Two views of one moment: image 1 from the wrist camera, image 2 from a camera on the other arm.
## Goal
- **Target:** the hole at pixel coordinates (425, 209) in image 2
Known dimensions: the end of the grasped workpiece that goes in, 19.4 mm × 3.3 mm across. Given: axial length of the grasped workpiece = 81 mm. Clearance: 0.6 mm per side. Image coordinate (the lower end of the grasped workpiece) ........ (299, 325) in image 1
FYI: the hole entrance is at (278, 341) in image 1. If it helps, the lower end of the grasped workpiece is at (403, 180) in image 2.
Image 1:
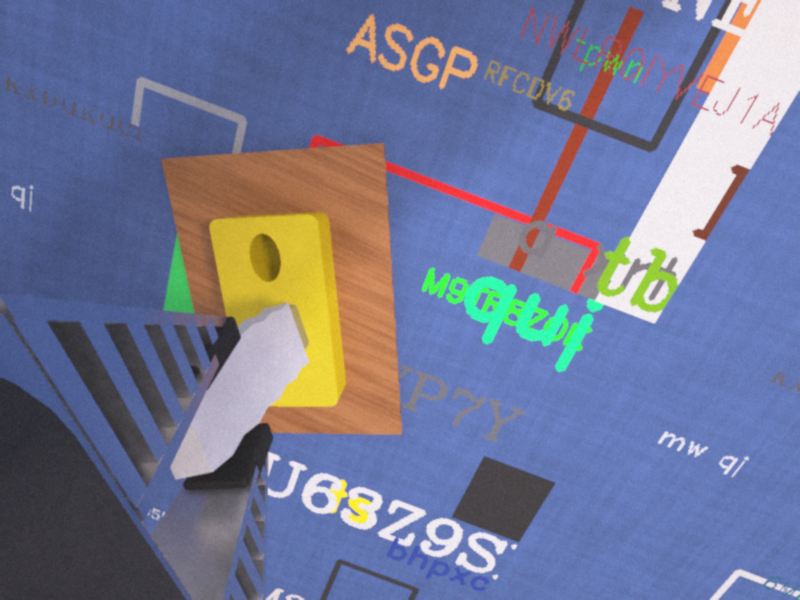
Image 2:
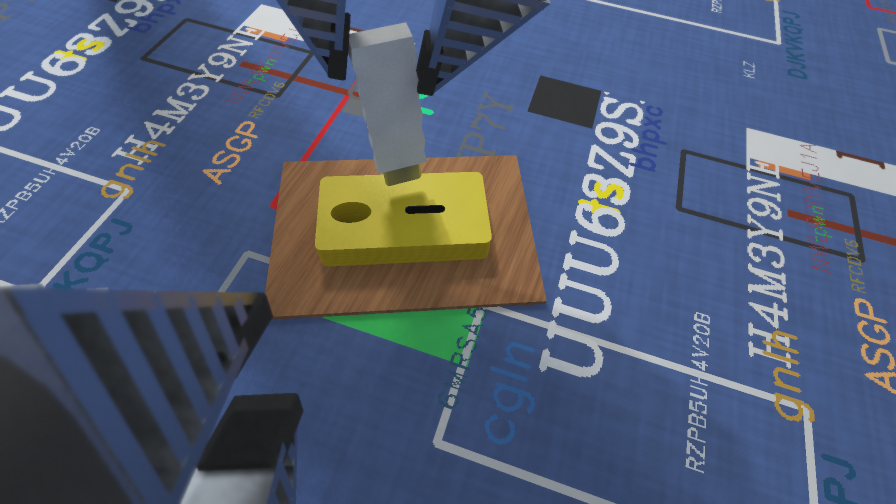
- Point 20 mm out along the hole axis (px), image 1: (258, 361)
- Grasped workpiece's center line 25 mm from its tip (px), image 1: (276, 345)
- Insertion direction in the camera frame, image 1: [0.10, -0.28, 0.95]
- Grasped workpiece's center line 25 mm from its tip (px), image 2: (397, 145)
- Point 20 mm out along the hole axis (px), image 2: (424, 184)
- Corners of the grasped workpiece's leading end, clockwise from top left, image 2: (386, 182), (419, 173), (420, 178), (387, 186)
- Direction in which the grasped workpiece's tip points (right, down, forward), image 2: [0.01, 0.51, 0.86]
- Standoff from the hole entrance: 0.0073 m
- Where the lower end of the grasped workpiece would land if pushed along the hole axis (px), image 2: (404, 189)
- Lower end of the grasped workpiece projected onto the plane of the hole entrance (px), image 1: (305, 319)

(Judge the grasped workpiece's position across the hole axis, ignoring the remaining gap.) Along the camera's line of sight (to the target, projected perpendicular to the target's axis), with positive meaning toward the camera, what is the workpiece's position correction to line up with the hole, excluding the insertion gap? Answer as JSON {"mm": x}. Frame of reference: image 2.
{"mm": 14.0}

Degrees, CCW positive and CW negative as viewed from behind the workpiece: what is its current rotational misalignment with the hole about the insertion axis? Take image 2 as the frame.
13°

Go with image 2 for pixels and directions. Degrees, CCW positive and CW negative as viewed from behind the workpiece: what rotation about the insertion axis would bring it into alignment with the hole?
-13°

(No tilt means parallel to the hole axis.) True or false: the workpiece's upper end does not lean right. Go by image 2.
true

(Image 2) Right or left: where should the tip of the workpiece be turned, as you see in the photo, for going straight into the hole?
left

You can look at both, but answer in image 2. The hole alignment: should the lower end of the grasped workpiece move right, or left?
Right

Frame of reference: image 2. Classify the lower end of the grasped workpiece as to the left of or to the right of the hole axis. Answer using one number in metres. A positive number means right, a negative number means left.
-0.0106

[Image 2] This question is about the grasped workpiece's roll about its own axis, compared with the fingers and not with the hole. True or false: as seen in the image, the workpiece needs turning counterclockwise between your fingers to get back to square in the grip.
False

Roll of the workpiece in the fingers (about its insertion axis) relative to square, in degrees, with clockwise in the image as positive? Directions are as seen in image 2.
-13°

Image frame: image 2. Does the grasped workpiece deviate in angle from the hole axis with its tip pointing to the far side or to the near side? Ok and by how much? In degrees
1° to the near side
